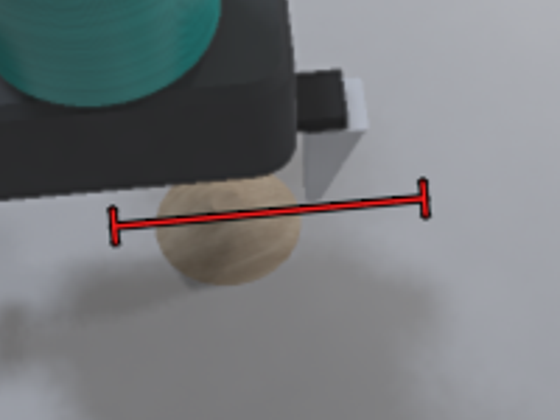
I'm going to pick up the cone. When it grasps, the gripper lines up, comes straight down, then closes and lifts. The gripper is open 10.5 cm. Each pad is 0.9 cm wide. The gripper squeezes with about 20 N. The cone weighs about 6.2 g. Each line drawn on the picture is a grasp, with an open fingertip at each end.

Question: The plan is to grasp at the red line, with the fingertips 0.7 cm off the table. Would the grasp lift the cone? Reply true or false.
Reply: false
